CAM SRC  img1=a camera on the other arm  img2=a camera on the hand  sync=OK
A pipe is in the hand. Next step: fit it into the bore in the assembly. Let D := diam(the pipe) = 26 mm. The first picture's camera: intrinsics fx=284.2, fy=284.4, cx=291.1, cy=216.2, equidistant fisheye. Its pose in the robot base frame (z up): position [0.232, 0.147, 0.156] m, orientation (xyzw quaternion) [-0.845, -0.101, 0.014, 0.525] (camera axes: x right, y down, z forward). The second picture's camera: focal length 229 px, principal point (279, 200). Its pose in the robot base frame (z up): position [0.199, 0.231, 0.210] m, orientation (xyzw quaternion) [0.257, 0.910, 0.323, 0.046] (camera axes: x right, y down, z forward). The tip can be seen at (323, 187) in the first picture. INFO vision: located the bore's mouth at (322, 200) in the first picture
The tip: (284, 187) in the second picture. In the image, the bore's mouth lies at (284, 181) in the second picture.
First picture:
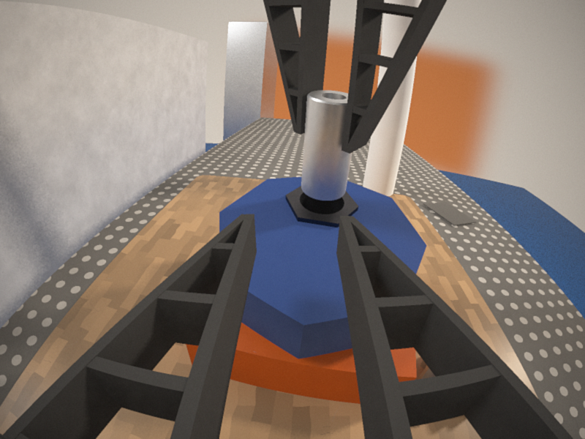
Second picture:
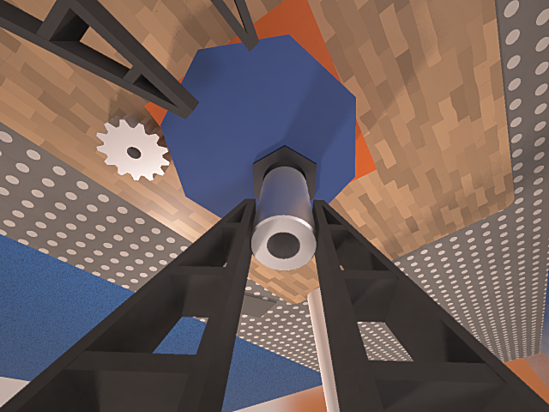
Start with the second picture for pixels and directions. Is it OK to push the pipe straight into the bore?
Yes. It's lined up and straight, so slide it straight in.
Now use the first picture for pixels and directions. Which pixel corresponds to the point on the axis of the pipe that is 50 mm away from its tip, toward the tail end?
(333, 103)
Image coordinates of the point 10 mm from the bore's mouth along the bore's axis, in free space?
(323, 186)
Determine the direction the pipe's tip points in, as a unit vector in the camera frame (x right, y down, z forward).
[-0.04, 0.78, 0.63]
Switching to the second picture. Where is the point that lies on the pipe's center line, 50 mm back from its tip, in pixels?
(283, 239)
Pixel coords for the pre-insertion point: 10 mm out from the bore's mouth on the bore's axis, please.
(284, 188)
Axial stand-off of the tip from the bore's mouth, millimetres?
9.2 mm
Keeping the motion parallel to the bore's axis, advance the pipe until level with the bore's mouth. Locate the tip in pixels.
(284, 181)
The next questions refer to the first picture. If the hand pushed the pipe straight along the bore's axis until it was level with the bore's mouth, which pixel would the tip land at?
(321, 200)
